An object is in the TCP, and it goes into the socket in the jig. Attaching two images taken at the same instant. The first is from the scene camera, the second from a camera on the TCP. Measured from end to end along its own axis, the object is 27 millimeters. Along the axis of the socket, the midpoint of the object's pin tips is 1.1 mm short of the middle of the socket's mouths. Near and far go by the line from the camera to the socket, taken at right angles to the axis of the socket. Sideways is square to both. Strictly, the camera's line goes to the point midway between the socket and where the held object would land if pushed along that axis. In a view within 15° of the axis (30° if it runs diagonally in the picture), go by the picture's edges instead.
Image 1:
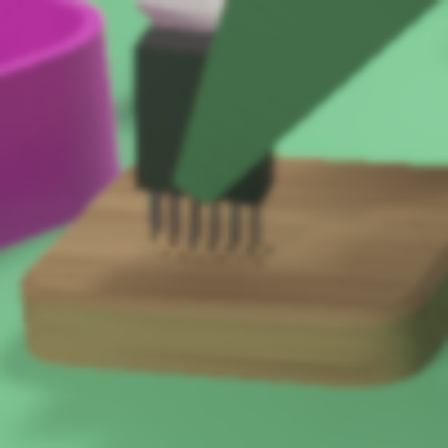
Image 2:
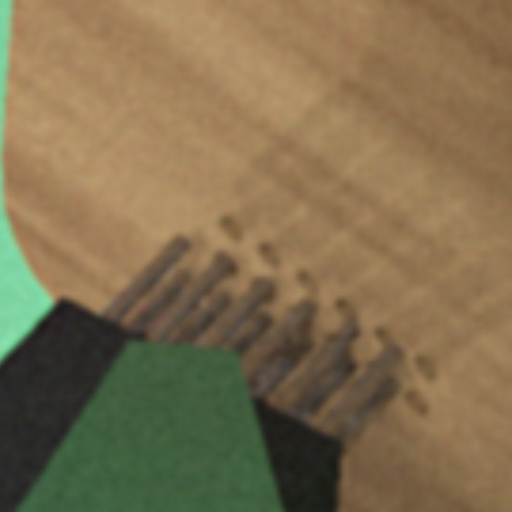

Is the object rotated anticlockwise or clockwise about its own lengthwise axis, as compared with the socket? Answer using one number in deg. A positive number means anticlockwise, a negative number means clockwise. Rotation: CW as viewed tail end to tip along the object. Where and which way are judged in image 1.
5

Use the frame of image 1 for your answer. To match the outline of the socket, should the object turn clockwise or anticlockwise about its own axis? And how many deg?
Clockwise, 5 deg

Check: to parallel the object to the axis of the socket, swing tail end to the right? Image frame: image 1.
No

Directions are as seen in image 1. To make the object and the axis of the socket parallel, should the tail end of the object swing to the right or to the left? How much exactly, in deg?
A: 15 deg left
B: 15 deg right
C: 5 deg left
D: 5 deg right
C

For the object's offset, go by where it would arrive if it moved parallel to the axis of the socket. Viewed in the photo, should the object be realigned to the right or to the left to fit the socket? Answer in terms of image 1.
Right

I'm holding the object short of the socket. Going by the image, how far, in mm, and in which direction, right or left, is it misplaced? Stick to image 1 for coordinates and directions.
1.3 mm, left

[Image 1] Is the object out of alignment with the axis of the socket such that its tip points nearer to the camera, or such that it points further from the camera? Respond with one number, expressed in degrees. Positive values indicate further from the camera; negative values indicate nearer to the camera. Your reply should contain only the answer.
6

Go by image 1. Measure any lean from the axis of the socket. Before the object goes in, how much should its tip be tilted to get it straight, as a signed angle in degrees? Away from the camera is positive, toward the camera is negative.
-6°

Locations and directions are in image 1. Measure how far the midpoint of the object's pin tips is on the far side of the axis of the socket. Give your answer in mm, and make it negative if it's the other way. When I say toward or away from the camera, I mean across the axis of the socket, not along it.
0.5
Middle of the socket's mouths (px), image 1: [216, 251]
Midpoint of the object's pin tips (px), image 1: [205, 242]
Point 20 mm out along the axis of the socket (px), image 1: [200, 97]
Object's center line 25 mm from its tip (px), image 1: [203, 58]
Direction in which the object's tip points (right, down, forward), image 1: [0.01, 0.97, 0.25]
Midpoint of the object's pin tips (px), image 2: [287, 312]
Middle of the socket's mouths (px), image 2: [322, 316]
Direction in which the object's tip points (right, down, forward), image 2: [0.53, -0.64, 0.56]
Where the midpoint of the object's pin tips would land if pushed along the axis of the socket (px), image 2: [301, 301]
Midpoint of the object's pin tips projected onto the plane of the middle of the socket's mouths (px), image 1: [206, 251]
